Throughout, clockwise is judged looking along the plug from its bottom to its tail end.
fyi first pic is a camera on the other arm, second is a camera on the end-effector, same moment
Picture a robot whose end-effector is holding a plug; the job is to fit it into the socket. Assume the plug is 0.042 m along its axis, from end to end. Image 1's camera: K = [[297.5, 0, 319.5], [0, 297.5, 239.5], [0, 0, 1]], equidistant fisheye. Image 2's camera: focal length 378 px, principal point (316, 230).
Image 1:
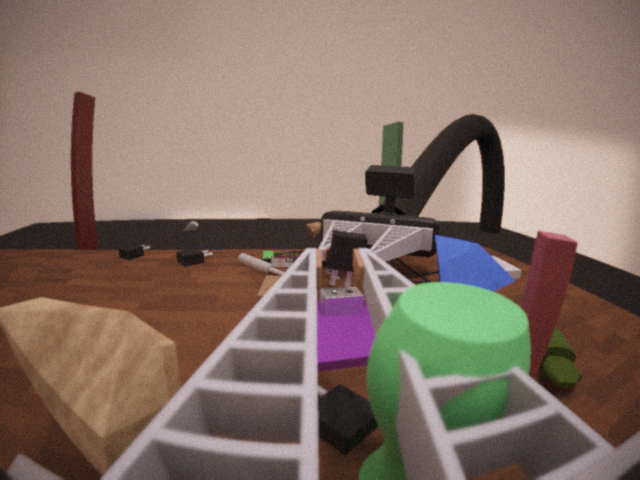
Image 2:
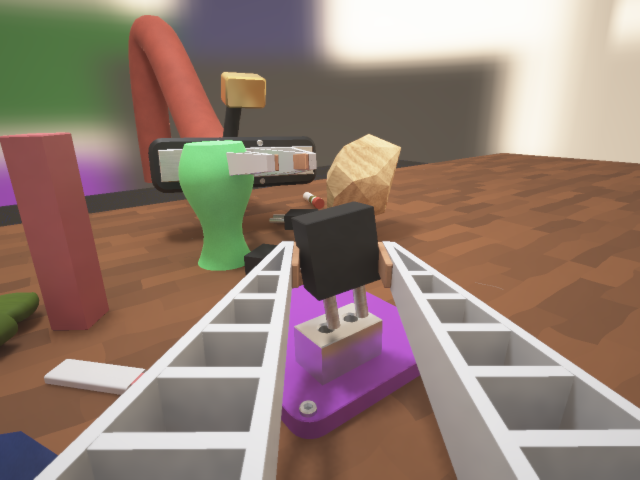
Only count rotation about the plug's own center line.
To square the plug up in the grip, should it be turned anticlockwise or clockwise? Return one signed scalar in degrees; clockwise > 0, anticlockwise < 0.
-23
